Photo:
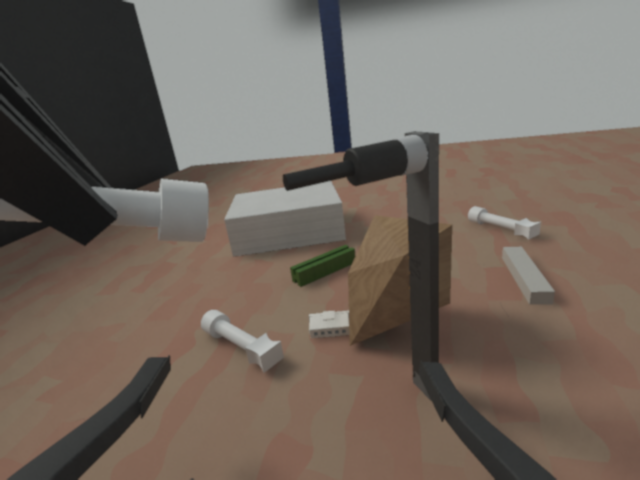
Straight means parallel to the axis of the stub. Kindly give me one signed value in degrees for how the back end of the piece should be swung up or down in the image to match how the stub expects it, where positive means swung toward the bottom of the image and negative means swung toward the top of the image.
+18°
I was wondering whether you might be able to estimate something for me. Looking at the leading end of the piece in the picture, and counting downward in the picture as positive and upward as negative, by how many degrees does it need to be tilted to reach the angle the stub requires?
-18°
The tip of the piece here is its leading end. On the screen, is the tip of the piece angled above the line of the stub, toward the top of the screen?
No
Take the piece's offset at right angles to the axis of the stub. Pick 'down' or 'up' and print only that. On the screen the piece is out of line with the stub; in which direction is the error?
down
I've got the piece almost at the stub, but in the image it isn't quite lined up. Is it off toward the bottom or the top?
bottom
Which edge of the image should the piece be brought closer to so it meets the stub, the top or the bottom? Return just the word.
top
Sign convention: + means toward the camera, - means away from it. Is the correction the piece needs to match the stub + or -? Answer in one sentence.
The correction is -.
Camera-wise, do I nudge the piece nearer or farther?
farther
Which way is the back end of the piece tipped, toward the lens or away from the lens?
Toward the lens
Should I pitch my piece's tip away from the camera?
No.
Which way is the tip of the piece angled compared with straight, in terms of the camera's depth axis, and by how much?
Away from the camera, 5°
